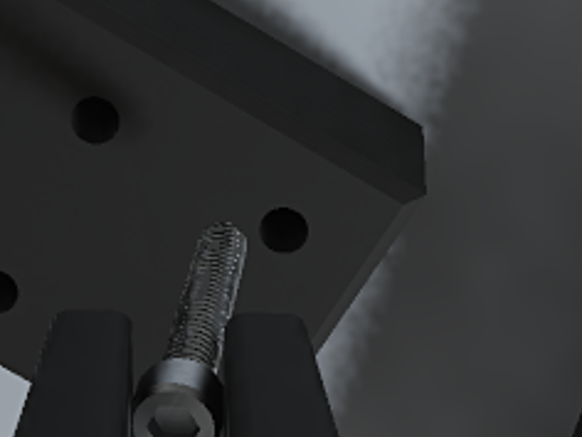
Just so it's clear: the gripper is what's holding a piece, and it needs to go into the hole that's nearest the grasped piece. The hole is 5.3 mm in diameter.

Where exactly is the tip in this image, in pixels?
(223, 243)
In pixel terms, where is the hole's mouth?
(283, 230)
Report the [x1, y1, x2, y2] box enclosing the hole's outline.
[259, 207, 308, 253]
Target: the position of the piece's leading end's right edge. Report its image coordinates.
(246, 248)
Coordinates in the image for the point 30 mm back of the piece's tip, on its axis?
(186, 378)
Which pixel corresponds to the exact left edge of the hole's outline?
(259, 225)
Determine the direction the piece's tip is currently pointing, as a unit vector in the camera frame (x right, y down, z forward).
[0.13, -0.39, 0.91]
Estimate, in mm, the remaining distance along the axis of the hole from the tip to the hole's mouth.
12.0 mm
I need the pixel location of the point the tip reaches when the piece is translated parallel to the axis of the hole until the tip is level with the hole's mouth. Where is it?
(233, 203)
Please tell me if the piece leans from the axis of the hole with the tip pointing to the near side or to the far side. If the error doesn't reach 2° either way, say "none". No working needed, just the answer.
none
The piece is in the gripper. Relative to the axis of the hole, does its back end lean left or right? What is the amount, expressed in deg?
Left, 0.5°
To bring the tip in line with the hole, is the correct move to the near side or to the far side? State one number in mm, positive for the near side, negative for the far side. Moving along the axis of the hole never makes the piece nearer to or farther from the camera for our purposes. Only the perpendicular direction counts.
-2.0
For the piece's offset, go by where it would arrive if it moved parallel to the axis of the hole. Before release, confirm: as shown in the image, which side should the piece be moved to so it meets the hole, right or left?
Right
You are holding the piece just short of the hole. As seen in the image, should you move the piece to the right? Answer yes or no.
Yes
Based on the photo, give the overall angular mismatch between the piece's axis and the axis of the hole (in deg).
1.5°
